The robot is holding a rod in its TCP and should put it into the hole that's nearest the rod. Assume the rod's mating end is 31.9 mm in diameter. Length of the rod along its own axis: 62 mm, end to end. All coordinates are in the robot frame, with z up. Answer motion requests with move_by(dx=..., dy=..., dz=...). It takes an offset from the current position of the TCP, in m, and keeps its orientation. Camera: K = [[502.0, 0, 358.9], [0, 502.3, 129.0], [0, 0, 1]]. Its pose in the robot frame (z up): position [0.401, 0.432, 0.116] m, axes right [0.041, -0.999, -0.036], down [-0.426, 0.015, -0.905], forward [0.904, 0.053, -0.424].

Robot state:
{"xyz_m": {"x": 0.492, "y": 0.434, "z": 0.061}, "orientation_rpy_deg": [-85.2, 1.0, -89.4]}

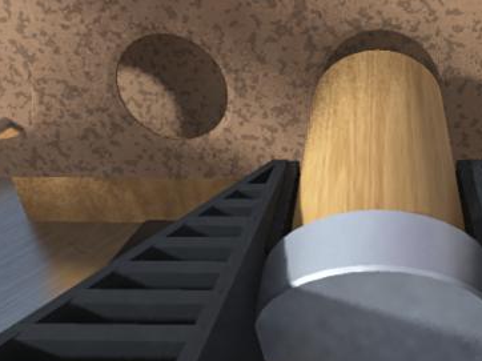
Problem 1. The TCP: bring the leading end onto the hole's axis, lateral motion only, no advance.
move_by(dx=0.000, dy=0.000, dz=0.000)
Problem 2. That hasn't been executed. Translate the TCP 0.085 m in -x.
move_by(dx=-0.085, dy=0.000, dz=0.000)
